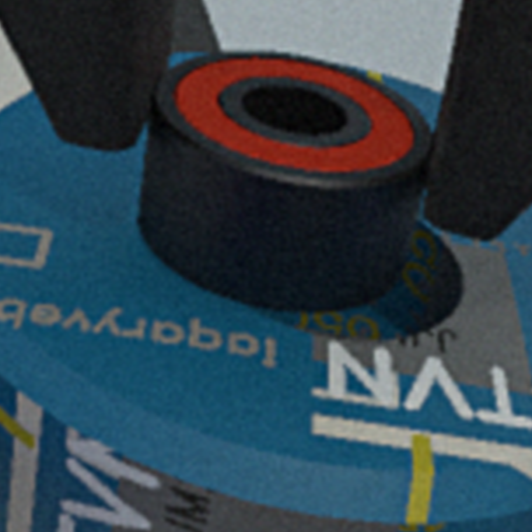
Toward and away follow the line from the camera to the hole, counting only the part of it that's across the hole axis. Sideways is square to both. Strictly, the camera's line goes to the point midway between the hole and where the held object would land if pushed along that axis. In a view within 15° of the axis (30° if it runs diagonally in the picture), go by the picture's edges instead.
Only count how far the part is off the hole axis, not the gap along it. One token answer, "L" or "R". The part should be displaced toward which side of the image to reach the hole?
R
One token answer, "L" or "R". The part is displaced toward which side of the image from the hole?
L
